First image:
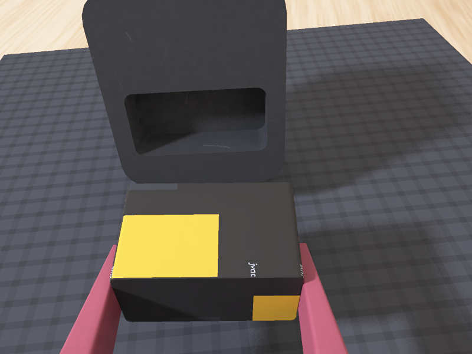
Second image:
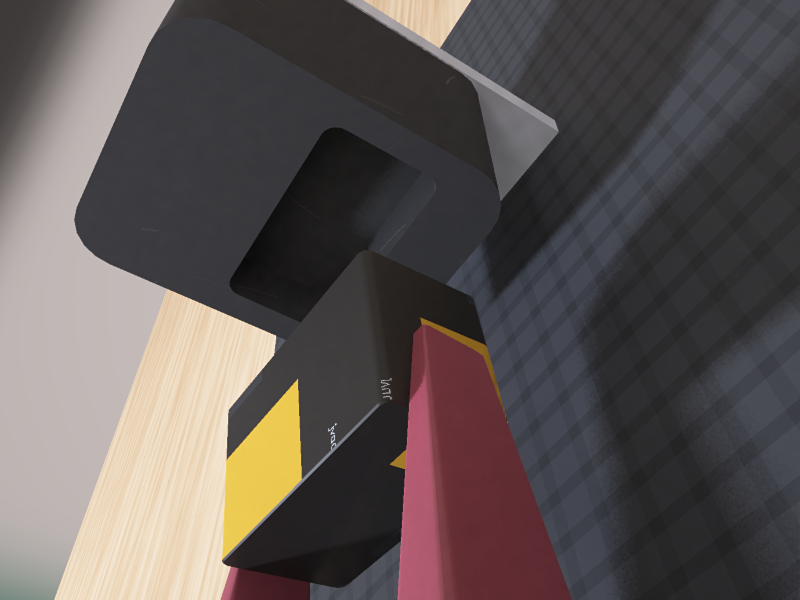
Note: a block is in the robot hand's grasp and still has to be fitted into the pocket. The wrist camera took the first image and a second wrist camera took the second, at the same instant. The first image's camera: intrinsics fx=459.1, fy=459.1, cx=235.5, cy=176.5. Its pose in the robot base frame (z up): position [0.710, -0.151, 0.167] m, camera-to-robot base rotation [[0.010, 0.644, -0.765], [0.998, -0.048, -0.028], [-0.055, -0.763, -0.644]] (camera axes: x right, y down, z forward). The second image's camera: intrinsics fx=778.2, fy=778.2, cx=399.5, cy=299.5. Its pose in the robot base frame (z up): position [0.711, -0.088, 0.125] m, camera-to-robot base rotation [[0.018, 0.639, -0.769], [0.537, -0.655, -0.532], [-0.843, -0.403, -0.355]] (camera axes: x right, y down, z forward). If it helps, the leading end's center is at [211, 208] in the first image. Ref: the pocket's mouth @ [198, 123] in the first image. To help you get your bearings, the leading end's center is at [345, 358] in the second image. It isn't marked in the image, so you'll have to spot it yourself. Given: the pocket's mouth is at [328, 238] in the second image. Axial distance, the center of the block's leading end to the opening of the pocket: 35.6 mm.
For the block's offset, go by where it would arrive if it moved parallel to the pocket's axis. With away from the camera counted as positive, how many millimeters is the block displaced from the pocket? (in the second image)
-4 mm
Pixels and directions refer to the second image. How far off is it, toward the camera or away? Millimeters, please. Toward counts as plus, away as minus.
+4 mm
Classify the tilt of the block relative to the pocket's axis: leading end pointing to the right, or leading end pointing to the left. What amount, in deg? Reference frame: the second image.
7 degrees left
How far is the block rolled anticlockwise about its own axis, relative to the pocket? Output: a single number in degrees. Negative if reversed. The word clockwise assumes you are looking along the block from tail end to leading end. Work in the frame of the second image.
-3
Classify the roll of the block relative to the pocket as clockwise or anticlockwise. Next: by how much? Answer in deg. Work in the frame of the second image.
3 degrees clockwise
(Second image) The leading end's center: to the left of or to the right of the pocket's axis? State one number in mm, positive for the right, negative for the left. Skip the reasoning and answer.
4
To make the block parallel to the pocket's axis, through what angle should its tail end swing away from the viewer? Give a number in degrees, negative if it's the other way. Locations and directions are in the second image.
-4
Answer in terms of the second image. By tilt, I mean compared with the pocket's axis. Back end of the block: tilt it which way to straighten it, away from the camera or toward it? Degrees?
Toward the camera, 4°
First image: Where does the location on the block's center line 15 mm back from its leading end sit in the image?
[210, 259]
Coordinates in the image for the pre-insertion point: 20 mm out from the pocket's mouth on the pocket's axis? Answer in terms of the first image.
[194, 163]
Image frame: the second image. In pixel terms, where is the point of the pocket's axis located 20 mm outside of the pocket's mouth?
[321, 307]
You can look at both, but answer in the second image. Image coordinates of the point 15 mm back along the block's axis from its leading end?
[353, 440]
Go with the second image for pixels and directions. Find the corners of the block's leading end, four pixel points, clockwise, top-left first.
[363, 245], [477, 298], [331, 445], [225, 413]
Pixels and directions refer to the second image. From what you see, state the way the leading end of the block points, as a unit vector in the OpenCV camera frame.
[-0.12, -0.69, 0.71]
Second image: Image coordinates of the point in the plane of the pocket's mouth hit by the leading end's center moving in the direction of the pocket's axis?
[352, 224]
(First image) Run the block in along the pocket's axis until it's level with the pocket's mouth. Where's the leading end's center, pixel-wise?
[215, 129]
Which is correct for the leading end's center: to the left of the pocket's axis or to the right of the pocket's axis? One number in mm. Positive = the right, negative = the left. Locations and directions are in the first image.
5
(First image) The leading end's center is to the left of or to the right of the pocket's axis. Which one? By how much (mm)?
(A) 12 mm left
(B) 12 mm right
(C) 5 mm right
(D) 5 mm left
C
